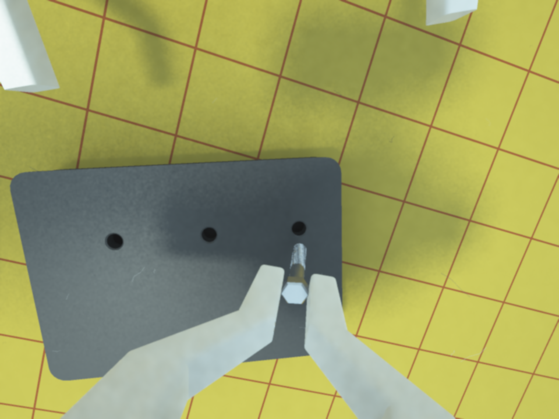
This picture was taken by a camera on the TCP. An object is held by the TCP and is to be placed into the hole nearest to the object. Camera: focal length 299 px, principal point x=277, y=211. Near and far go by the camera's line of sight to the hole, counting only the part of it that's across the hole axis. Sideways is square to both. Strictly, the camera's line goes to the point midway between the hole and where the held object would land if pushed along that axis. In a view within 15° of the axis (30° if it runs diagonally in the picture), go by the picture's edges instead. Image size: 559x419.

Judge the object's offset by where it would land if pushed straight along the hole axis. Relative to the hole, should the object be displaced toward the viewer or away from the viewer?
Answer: Toward the viewer
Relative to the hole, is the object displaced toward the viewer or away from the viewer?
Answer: Away from the viewer
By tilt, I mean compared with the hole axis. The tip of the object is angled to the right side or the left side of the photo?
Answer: It is angled to the right side.
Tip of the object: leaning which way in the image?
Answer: Right
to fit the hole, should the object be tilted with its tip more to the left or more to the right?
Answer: left
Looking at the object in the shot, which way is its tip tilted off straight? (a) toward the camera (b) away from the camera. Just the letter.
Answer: a
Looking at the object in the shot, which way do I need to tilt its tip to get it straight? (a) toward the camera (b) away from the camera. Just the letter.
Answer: b
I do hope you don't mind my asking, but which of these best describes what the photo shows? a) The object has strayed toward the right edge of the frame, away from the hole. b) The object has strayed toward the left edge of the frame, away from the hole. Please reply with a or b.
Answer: b
